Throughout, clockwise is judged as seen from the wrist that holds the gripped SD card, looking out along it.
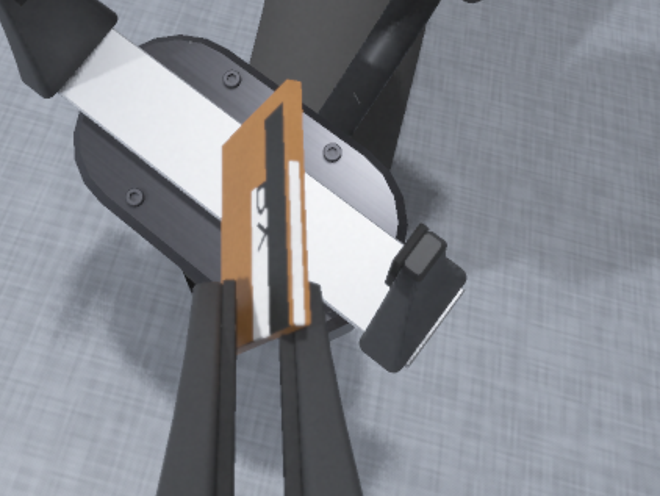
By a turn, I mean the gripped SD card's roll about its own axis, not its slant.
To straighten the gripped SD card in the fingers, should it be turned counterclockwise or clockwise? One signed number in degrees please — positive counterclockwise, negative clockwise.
23
